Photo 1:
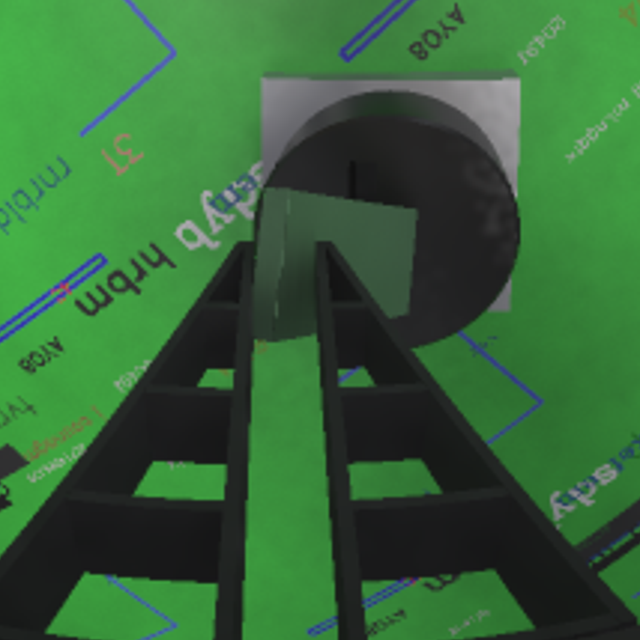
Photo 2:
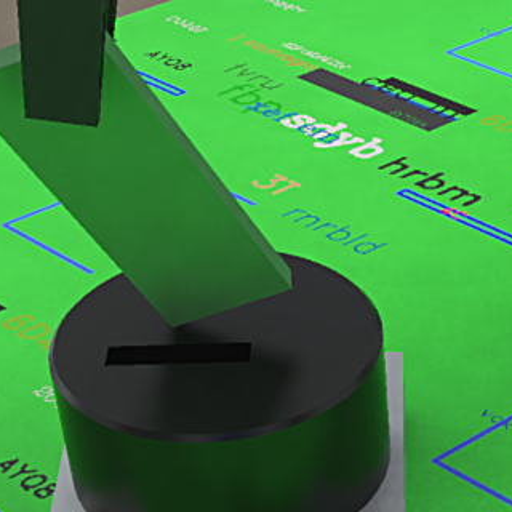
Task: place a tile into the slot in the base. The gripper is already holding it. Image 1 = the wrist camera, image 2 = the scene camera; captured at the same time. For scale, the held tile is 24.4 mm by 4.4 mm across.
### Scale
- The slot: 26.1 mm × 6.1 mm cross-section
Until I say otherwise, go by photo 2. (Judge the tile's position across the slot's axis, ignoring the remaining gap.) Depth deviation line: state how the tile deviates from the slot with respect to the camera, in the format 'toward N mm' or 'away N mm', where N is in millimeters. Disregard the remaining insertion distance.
away 8 mm
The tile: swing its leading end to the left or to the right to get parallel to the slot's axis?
Left
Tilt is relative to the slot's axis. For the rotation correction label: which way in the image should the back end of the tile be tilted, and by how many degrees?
Right, 23°
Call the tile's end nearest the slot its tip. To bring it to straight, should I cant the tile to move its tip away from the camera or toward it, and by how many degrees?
Tip toward the camera, 15°
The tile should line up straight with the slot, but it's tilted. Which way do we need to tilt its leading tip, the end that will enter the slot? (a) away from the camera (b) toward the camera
b
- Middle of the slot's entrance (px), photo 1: (361,214)
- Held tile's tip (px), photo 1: (403,261)
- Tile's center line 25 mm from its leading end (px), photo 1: (365,262)
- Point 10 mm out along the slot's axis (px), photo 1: (359,229)
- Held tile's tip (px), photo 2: (231,299)
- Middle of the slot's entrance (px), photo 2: (178,354)
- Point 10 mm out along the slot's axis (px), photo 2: (171,308)
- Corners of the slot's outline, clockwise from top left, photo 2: (108,346), (251,342), (249,361), (104,366)
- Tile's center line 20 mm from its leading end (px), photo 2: (178,235)
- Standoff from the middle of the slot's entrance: 5 mm
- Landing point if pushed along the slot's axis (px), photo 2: (234,322)
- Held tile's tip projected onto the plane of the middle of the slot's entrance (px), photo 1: (403,252)
